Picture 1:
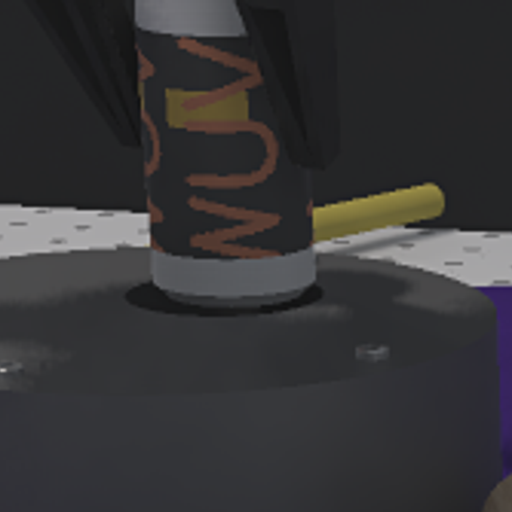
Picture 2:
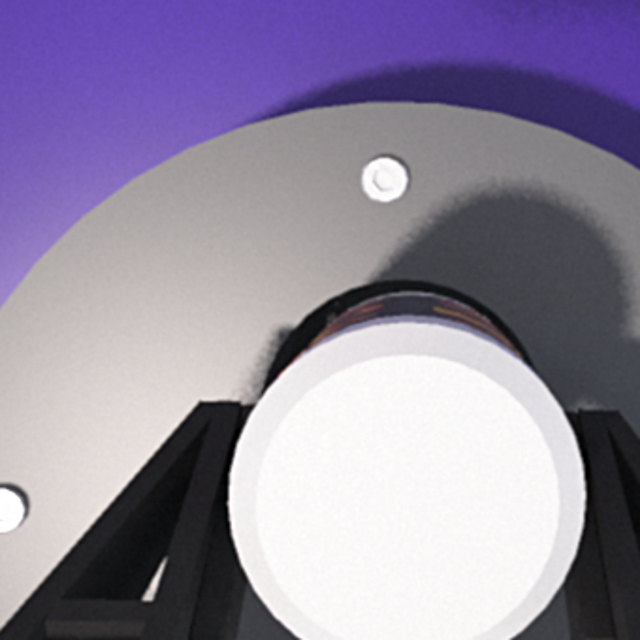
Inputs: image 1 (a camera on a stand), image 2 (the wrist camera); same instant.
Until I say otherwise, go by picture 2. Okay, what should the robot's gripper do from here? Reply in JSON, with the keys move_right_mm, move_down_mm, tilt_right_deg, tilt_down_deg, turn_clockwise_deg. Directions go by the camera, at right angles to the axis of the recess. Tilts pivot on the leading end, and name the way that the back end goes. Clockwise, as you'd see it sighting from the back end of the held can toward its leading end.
{"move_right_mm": -0.9, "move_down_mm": 1.5, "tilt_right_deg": 0, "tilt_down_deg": 0, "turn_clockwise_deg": 0}
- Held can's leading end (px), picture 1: [235, 292]
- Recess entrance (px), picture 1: [224, 294]
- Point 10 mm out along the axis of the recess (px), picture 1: [220, 227]
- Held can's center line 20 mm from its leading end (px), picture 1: [227, 157]
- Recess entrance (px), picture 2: [403, 422]
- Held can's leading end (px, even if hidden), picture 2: [412, 408]
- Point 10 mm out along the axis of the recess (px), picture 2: [402, 436]
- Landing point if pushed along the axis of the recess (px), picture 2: [412, 407]
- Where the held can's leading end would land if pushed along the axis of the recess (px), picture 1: [235, 293]
